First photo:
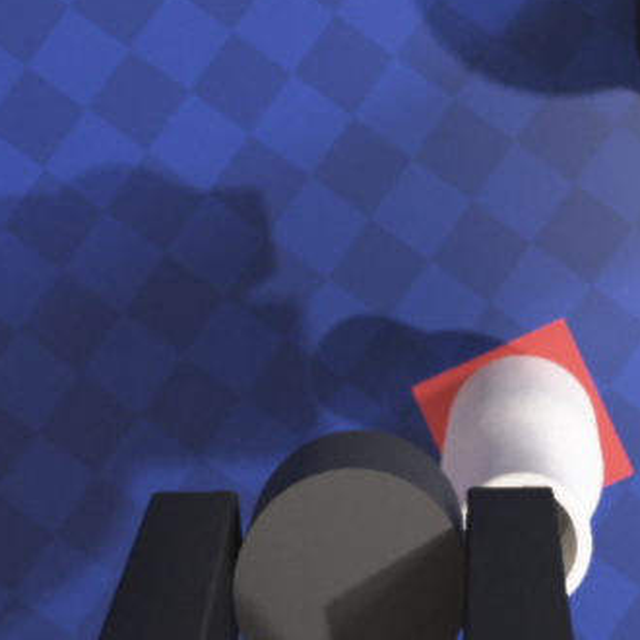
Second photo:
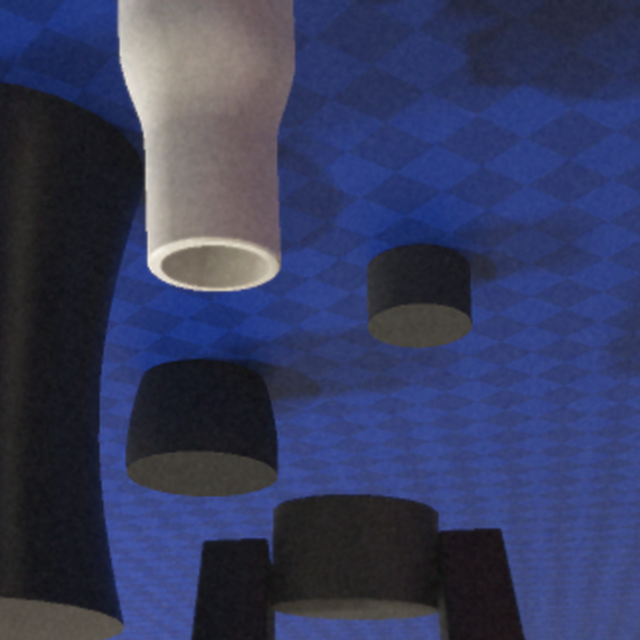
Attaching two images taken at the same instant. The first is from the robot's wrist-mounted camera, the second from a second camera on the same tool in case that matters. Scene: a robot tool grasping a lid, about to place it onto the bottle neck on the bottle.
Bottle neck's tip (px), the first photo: [521, 544]
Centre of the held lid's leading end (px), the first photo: [357, 538]
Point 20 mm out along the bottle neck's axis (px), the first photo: [521, 625]
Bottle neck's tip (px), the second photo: [215, 267]
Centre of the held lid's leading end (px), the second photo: [356, 511]
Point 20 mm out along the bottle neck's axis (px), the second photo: [221, 451]
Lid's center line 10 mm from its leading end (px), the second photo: [354, 600]
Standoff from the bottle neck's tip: 25.0 mm
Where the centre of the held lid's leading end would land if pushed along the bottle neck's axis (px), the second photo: [346, 296]
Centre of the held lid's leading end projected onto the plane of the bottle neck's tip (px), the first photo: [383, 451]
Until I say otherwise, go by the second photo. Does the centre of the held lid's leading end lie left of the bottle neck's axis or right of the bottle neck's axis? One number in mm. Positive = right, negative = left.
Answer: 14.2
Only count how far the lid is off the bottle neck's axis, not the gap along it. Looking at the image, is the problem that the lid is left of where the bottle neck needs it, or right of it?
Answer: It's right of it.
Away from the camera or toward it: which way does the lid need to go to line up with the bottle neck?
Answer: toward
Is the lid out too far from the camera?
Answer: Yes
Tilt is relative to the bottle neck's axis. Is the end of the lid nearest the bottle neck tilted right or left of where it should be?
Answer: right
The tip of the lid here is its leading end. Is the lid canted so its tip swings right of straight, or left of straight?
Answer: Right
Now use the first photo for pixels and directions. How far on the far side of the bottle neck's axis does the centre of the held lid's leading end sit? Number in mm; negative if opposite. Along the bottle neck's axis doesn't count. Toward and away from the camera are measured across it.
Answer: -7.1
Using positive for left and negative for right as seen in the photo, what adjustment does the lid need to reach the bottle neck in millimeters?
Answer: -15.1 mm
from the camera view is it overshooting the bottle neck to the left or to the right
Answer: to the left
